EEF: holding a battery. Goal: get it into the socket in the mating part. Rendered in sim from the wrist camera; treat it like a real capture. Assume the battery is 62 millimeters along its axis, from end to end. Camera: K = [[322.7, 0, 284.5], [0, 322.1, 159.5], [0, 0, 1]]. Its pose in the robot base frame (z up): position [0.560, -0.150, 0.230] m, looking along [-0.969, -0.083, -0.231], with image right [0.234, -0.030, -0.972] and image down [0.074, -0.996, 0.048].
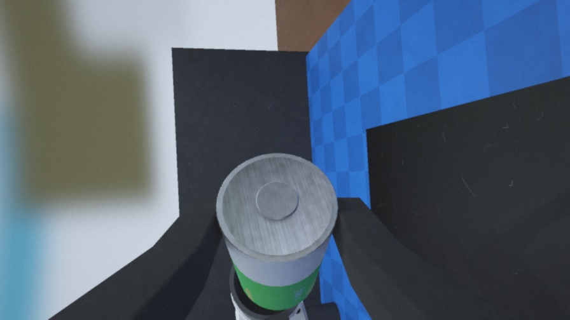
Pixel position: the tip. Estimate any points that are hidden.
(277, 268)
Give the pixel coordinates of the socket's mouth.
(267, 277)
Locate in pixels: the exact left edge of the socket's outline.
(233, 277)
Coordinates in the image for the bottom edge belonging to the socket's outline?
(267, 315)
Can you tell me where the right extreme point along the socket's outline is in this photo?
(301, 278)
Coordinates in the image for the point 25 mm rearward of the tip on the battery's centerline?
(277, 247)
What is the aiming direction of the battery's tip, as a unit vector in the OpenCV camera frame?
[-0.02, 0.57, 0.82]
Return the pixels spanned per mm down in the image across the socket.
2.1
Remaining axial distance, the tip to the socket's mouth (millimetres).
Can't tell exactly when looking along the axis: about 9 to 27 mm. A look from the side would settle it.
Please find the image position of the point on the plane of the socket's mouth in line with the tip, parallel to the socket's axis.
(276, 279)
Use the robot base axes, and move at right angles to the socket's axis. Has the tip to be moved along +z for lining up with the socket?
Yes
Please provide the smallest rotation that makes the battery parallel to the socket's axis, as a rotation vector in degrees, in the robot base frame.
[0, 1, -4]
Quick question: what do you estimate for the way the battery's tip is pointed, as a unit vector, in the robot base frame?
[-0.76, -0.64, -0.15]
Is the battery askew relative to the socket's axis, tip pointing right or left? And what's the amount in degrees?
1.2 degrees right
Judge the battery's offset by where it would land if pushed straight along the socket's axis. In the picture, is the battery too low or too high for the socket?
It's too low in the picture.
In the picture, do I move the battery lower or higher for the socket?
Move it higher in the picture.
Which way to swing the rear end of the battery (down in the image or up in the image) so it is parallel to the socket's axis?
Down
